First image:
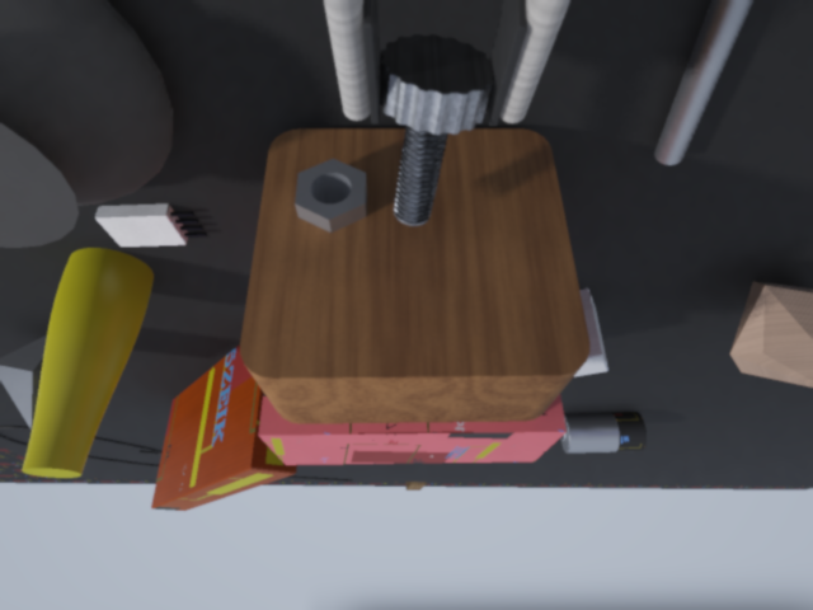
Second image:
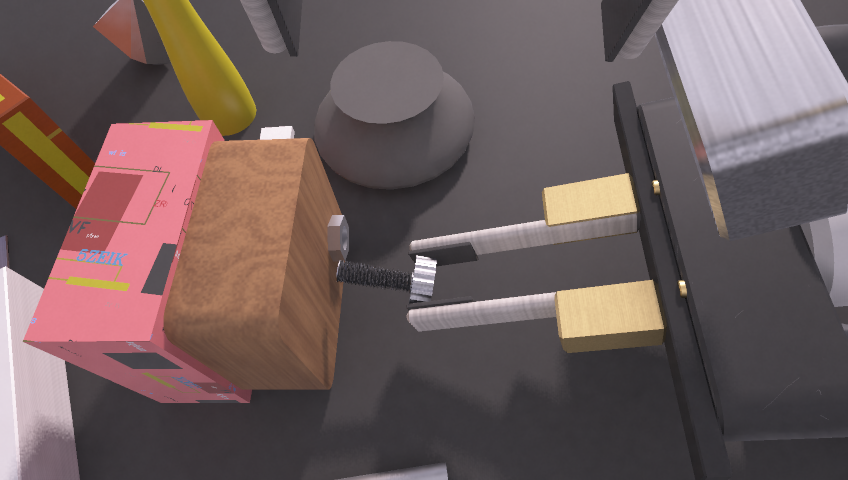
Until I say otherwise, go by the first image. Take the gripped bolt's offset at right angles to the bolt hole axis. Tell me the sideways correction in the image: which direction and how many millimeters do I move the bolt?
Left, 17 mm
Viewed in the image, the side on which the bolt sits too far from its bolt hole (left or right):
Right
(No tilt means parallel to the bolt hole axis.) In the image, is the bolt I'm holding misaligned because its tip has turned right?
No
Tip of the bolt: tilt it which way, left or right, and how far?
7° to the right
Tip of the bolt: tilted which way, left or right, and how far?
7° to the left
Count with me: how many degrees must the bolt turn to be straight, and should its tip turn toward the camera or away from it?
9 degrees, away from the camera.
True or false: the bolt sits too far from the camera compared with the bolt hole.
False
